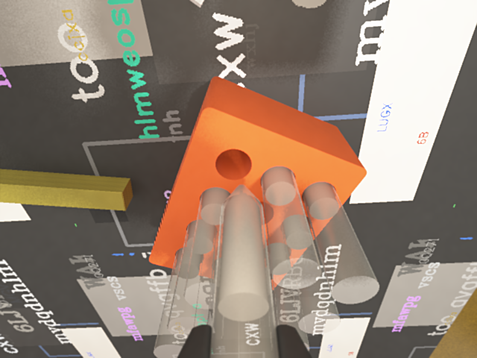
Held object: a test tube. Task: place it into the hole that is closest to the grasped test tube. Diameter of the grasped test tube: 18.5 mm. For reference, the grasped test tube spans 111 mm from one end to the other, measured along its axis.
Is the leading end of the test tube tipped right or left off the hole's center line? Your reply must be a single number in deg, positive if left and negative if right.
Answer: 0

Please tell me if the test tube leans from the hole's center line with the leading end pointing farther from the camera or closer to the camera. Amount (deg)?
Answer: 0°

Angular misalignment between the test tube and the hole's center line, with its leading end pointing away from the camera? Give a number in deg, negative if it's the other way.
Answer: 0

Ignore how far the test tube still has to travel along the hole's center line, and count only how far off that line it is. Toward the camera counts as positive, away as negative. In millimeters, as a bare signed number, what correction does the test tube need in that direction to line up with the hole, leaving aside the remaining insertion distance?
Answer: 3

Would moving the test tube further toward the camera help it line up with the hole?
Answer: Yes

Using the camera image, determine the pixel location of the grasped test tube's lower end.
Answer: (241, 188)

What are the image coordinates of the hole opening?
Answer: (233, 165)

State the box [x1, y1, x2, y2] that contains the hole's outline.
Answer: [215, 148, 251, 180]

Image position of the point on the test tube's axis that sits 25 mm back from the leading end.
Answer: (242, 224)

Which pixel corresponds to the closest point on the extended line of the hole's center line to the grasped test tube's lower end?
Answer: (233, 183)

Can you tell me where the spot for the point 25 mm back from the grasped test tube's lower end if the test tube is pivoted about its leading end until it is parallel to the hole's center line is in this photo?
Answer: (242, 224)

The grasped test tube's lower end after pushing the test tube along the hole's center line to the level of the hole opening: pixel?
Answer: (241, 169)

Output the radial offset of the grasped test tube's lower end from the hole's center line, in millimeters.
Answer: 5
